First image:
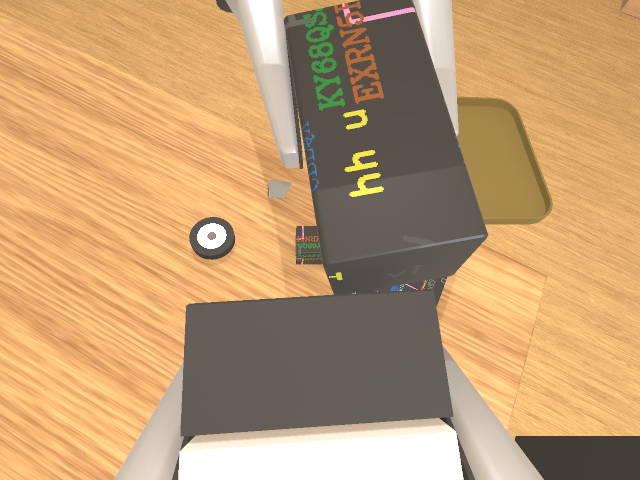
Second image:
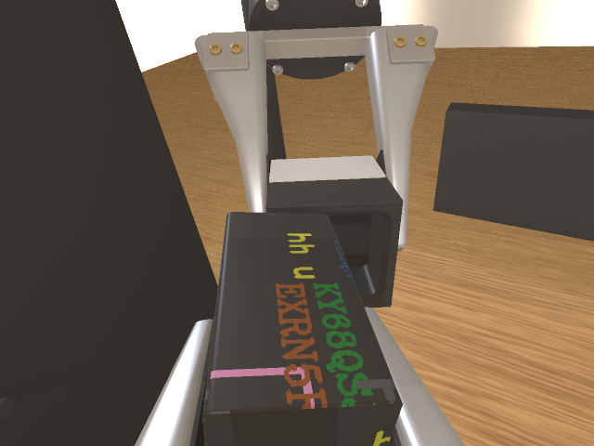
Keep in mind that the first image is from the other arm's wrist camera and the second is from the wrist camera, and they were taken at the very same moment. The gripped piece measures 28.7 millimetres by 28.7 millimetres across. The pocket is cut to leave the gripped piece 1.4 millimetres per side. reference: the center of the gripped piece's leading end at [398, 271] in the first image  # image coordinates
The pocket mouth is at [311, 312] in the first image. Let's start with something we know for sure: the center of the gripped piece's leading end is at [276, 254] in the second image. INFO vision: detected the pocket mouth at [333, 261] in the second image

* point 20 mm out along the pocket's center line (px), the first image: [307, 225]
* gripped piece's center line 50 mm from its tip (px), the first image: [354, 77]
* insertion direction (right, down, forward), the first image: [0.06, 0.95, -0.31]
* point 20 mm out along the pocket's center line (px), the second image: [342, 302]
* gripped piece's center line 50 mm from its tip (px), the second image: [293, 414]
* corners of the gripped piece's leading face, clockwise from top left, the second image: [226, 211], [329, 213], [318, 291], [227, 292]
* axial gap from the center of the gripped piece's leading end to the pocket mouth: 6.2 mm
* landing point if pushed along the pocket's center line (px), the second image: [276, 244]
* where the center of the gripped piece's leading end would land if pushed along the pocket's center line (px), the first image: [402, 301]
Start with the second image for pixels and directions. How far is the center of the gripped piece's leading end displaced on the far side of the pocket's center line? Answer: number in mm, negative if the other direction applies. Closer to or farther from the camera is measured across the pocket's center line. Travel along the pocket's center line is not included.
-8.5
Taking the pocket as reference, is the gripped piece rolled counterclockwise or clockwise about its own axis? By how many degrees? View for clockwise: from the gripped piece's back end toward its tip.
clockwise, 7 deg
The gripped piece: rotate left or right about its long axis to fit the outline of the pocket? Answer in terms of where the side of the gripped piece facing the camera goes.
left
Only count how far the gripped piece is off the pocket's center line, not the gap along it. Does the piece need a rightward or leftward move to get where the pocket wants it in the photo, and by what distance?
Rightward, 17.7 mm
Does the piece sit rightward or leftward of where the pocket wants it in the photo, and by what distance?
Leftward, 17.7 mm
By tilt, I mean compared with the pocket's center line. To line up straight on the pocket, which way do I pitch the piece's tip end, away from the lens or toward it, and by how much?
Away from the lens, 2°
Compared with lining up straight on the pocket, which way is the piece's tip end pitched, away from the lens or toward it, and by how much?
Toward the lens, 2°
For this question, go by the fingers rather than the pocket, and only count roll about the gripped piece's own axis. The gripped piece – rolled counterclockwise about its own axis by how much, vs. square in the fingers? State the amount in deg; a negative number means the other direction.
-7
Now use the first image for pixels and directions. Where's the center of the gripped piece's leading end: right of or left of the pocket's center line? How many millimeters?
right, 18.8 mm
